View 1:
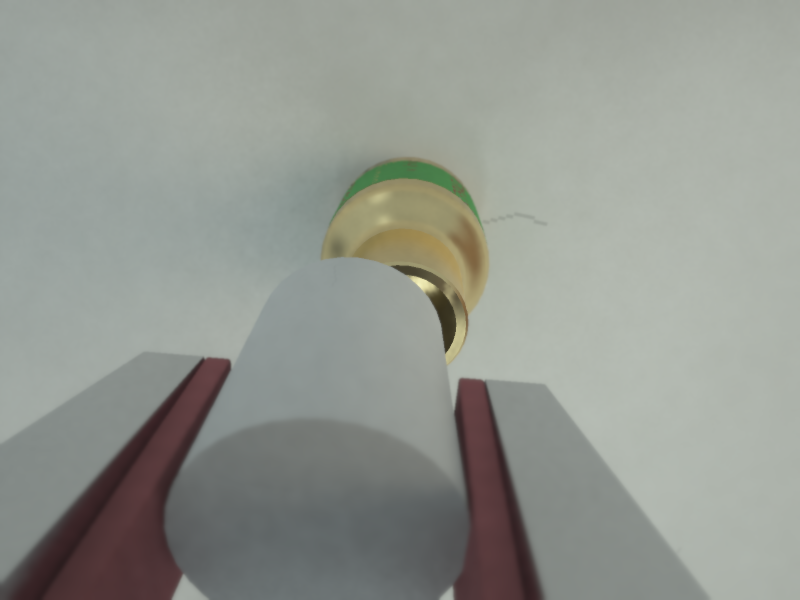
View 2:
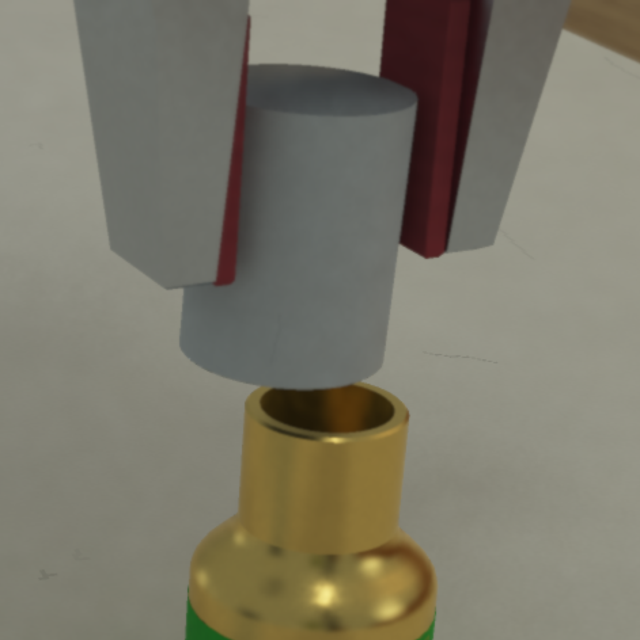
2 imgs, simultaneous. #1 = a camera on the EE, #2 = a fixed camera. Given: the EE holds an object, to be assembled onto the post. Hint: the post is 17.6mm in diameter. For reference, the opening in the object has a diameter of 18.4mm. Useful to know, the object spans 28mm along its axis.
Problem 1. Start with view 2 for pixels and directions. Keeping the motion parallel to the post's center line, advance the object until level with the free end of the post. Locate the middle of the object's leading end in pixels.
(276, 410)
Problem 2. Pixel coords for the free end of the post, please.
(327, 406)
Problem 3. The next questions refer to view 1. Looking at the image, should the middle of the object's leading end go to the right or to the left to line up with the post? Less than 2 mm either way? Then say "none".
Right
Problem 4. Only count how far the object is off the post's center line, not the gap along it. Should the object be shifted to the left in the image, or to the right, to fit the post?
It should be shifted to the right.
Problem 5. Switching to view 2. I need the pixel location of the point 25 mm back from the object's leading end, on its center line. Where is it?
(305, 118)
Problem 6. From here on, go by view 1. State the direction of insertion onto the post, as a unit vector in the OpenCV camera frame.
[0.03, -0.43, 0.90]
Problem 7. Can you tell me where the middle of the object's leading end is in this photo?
(350, 341)
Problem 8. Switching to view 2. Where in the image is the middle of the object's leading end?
(280, 352)
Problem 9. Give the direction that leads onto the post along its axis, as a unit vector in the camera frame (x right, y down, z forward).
[-0.02, 0.90, 0.43]
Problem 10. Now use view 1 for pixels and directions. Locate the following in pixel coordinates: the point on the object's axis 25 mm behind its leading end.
(324, 507)
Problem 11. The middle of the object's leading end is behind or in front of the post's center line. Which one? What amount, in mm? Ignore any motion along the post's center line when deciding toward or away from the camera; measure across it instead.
In front, 0.5 mm
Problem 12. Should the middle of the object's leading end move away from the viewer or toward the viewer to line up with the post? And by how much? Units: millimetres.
Away, 0.5 mm
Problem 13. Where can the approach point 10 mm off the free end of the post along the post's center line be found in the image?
(397, 368)
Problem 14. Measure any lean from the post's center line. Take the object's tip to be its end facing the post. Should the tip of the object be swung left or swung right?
It should be swung right.
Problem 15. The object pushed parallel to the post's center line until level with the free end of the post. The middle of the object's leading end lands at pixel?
(356, 316)
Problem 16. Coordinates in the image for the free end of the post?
(400, 326)
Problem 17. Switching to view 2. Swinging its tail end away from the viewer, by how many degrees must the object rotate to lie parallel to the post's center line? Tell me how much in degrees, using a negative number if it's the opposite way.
-1
